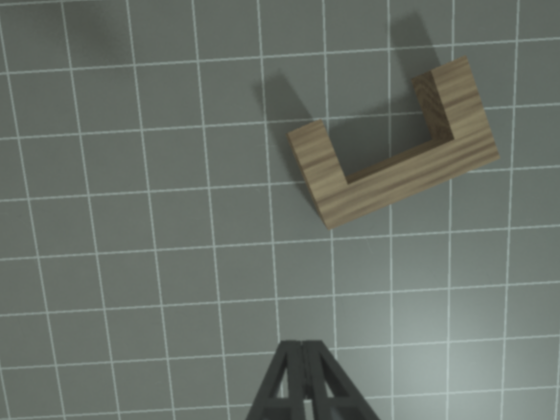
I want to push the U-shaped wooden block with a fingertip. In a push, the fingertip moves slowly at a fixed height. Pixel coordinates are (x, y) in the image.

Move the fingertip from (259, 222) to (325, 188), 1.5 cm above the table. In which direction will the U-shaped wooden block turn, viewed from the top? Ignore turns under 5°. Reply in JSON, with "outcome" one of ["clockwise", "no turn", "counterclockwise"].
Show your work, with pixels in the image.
In the image, it goes mostly right.
The center of mass is at (390, 156).
The push's line passes through the center of mass.
Pushing right, through the center of mass, slides it with almost no turn.
Answer: {"outcome": "no turn"}
